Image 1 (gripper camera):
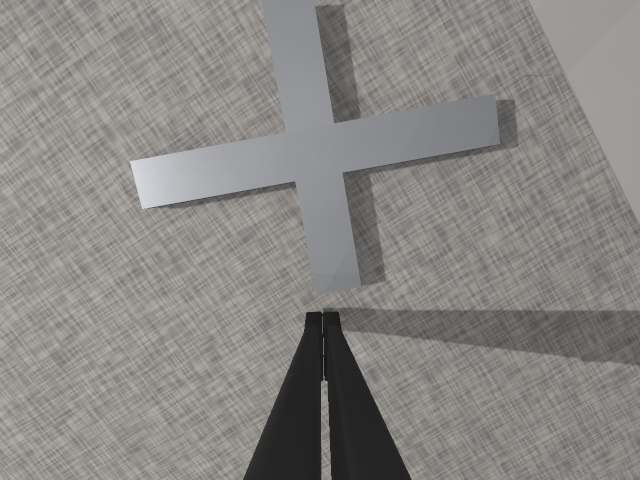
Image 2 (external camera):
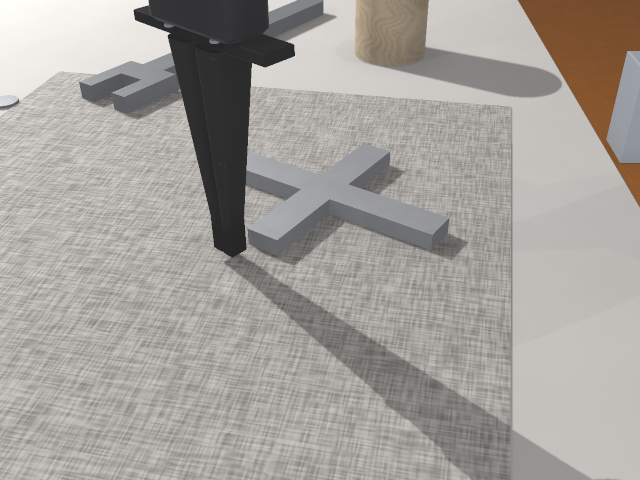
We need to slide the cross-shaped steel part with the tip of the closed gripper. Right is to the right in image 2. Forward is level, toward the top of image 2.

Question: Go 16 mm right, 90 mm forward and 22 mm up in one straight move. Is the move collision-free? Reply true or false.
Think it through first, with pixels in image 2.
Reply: Path of the gripper's tip: (230, 248) to (266, 142)
Height above the table: 6 mm to 29 mm
After 13 mm, a finger hits the cross-shaped steel part at (247, 228).
Answer: false
